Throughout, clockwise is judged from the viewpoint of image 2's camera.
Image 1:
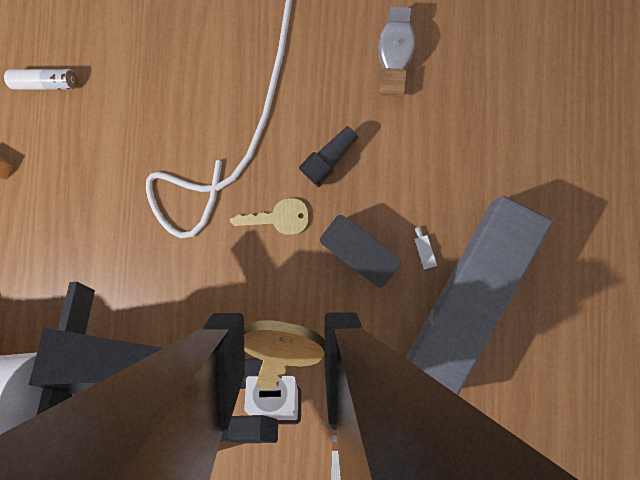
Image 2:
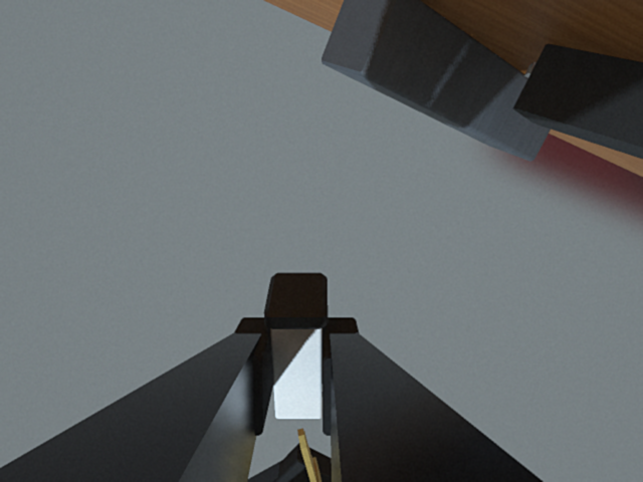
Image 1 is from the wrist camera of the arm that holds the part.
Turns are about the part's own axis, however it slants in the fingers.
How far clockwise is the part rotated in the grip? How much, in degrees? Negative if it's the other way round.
-9
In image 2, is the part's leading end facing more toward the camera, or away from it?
Toward
